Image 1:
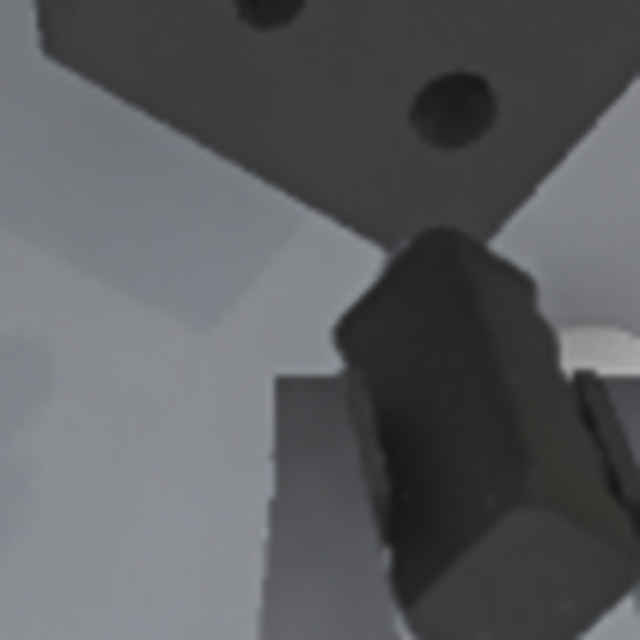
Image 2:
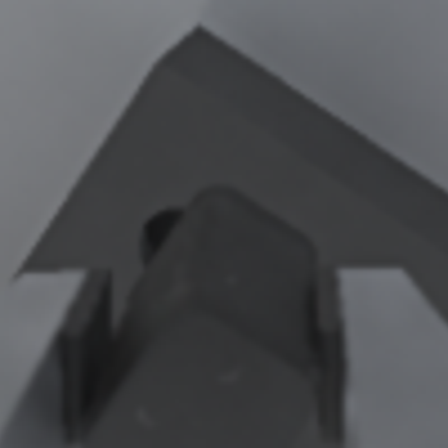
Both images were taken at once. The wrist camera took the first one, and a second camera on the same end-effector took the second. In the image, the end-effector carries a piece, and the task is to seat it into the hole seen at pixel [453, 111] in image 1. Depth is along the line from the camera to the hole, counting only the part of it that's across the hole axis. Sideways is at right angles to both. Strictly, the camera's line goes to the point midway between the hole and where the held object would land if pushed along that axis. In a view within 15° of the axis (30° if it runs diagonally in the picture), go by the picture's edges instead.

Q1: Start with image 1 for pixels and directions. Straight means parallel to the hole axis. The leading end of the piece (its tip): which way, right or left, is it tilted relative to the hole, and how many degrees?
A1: Right, 4°
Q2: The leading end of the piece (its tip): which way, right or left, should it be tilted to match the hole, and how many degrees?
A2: Left, 4°
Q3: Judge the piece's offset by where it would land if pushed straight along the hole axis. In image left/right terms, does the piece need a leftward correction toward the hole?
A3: No
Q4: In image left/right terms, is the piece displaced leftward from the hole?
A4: Yes
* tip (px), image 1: (421, 275)
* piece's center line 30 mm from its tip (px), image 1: (499, 527)
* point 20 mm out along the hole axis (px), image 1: (518, 233)
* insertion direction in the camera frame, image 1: [-0.07, -0.46, 0.89]
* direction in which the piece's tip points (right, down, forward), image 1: [0.00, -0.46, 0.89]
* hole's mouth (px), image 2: (177, 246)
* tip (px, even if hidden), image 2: (225, 263)
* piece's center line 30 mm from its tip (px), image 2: (203, 389)
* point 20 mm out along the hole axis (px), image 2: (142, 307)
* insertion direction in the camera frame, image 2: [0.06, -0.17, 0.98]
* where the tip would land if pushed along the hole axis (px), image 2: (248, 208)
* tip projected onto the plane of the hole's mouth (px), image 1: (369, 152)
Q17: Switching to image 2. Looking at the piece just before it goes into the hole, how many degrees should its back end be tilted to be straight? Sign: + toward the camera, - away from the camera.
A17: -2°
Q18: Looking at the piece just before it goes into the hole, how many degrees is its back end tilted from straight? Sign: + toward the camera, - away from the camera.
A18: +2°
